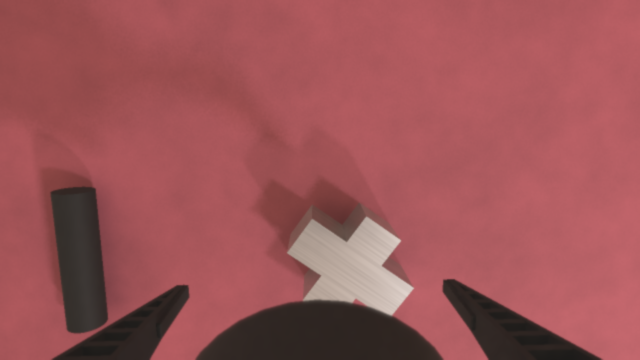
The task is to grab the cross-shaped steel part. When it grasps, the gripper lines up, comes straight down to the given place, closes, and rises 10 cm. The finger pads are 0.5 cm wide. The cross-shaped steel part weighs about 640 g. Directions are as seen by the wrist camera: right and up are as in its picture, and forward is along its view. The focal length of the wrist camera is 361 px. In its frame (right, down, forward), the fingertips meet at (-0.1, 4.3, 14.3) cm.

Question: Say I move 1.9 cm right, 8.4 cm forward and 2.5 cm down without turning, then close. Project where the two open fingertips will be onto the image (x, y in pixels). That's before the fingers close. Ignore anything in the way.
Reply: (267, 289) and (427, 285)

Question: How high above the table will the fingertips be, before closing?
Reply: 1.2 cm

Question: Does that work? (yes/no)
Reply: no
